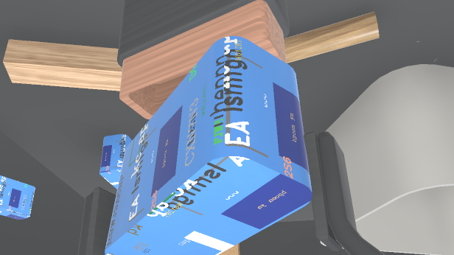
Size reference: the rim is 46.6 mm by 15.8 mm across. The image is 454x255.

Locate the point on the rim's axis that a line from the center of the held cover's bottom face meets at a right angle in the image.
(198, 125)
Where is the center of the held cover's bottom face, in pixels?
(200, 120)
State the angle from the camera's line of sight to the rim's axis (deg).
53°
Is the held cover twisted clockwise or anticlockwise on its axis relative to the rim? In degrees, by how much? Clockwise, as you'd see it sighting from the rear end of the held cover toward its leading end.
anticlockwise, 26°
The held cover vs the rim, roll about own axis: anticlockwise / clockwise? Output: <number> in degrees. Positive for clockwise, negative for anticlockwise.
-26
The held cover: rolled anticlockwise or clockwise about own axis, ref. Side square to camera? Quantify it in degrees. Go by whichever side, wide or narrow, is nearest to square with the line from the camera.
clockwise, 31°
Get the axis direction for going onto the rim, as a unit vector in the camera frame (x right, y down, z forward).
[0.02, -0.90, 0.44]
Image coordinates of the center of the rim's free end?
(198, 85)
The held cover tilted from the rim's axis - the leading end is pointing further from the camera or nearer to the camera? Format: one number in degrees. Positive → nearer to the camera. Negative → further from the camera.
-11
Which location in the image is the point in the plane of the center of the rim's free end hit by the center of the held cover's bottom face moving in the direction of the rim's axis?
(200, 79)
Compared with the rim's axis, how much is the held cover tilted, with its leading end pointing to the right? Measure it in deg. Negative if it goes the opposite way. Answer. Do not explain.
3
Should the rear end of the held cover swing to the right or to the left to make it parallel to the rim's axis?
right
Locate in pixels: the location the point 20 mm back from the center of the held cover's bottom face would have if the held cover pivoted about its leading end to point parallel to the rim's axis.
(200, 192)
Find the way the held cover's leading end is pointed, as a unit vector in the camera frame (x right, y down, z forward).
[0.07, -0.80, 0.60]
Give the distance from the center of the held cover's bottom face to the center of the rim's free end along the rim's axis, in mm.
13.2 mm
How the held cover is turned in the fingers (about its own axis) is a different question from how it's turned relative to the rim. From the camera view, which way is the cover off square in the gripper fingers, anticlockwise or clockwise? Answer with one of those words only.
anticlockwise
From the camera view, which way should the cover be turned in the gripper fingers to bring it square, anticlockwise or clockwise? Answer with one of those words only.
clockwise
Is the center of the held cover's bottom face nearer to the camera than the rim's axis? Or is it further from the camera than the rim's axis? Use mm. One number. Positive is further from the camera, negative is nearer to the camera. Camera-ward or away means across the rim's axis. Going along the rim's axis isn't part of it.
-2.7
